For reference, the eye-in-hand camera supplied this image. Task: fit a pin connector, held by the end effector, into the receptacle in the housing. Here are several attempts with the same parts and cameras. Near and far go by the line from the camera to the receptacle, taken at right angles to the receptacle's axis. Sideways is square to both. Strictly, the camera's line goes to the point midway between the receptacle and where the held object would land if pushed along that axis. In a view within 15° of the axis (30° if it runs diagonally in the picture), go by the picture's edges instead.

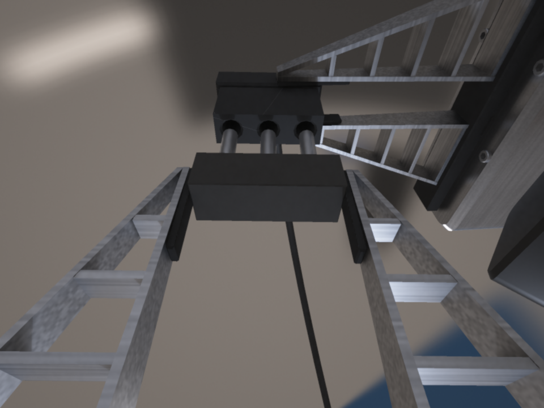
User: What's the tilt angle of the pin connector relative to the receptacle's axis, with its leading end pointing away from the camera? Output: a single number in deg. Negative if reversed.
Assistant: 0
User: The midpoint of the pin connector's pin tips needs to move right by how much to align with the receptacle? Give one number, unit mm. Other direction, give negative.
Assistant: 0.0
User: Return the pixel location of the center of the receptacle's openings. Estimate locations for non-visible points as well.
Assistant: [268, 130]

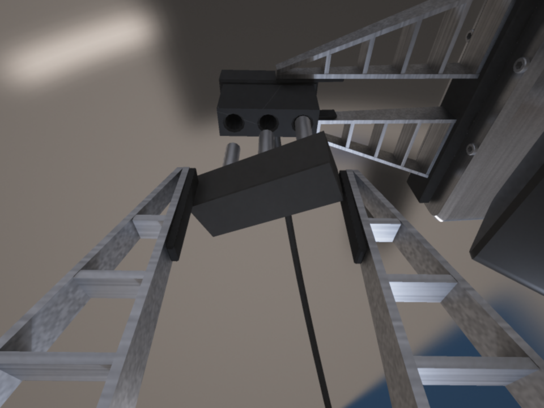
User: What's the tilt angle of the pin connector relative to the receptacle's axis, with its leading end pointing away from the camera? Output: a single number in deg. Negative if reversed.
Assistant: 0
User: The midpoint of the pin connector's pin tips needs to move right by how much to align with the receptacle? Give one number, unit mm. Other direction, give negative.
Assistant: 0.4
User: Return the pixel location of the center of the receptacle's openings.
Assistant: [268, 123]

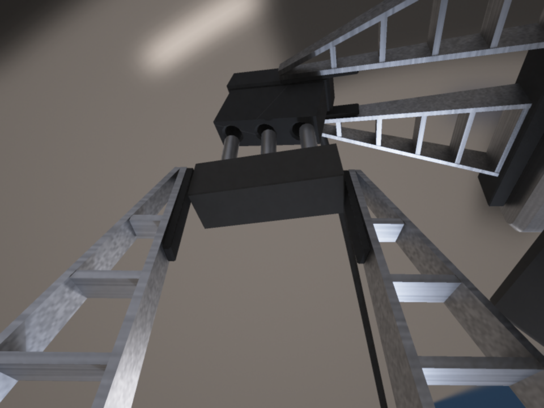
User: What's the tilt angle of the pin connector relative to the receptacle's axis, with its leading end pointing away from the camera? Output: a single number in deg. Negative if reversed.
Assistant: 11
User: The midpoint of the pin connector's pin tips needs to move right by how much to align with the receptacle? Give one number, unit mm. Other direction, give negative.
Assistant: -1.3
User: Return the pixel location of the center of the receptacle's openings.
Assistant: [265, 132]

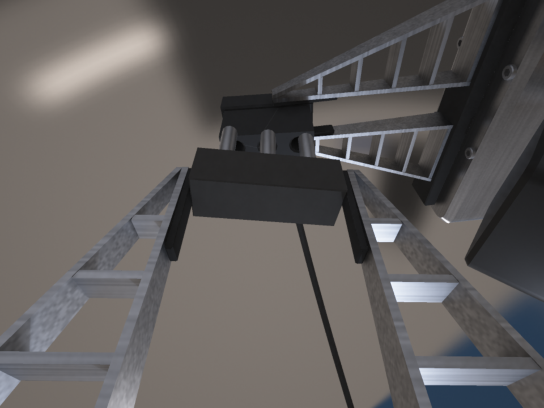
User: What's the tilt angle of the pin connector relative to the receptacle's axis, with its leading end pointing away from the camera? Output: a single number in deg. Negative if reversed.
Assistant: 0
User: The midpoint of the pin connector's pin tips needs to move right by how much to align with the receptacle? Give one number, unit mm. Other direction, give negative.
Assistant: -0.2
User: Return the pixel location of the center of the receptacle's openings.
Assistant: [267, 146]

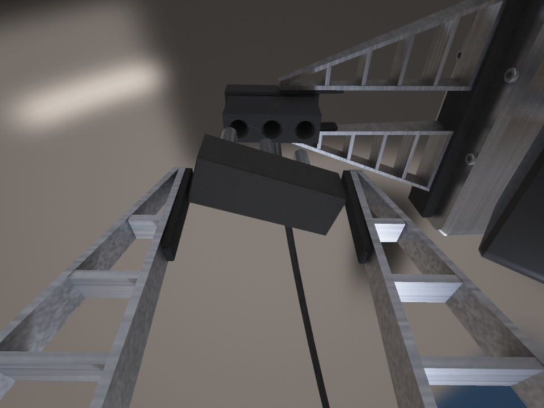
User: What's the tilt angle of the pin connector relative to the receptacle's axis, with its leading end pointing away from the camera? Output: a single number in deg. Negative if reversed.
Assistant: 1
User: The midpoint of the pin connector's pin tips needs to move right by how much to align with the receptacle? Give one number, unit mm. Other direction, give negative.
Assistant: 1.9
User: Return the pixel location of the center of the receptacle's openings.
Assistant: [271, 129]

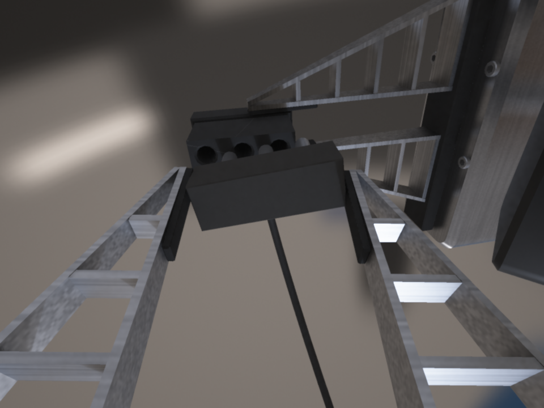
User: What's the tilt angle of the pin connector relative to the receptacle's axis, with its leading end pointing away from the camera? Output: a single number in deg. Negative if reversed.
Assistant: 2
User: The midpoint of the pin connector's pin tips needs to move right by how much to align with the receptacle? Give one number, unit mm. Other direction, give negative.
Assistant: -7.5
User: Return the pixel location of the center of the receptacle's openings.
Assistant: [242, 152]

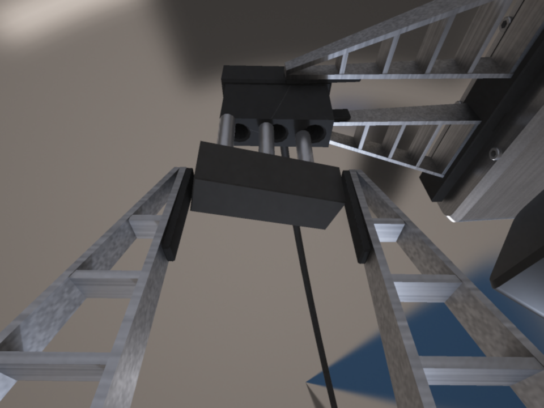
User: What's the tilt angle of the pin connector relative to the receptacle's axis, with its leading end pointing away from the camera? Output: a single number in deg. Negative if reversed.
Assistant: -1
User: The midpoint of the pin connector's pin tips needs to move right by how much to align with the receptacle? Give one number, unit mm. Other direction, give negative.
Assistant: 3.2
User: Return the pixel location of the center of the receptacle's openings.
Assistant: [276, 133]

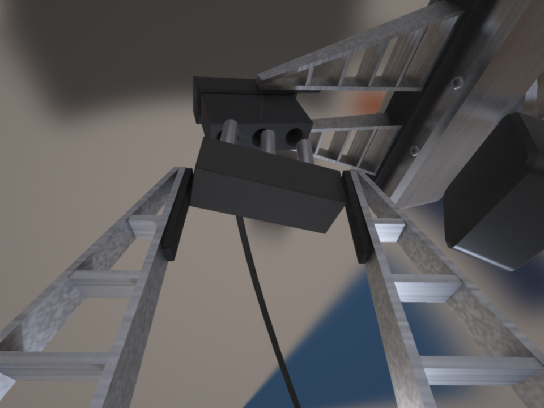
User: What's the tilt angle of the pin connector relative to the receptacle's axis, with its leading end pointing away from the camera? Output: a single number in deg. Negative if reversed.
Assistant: 9
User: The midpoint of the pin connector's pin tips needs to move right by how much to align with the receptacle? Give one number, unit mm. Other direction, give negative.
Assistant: -1.9
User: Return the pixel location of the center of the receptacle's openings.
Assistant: [262, 137]
